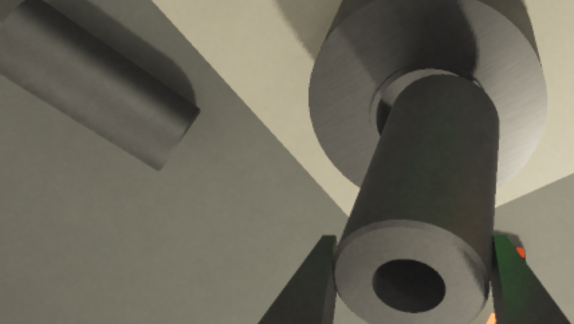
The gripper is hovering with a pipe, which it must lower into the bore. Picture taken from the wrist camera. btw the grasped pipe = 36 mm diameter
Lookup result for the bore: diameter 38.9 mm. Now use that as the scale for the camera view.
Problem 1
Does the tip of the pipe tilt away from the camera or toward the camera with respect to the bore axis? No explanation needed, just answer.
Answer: away
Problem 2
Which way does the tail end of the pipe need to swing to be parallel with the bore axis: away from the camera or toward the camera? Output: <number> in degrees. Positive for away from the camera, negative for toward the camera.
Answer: +2
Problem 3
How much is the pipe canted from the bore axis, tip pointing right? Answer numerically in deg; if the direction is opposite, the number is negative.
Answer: +5
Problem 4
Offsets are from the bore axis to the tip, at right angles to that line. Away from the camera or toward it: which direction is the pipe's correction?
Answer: Away from the camera.
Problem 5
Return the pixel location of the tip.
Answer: (443, 128)
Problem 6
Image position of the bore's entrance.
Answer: (430, 121)
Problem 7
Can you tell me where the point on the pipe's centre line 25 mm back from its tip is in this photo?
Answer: (434, 168)
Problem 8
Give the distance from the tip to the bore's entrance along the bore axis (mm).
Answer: 15.1 mm
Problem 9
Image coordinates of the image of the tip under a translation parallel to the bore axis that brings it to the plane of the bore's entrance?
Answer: (444, 105)
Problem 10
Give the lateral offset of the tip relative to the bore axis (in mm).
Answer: 8.1 mm
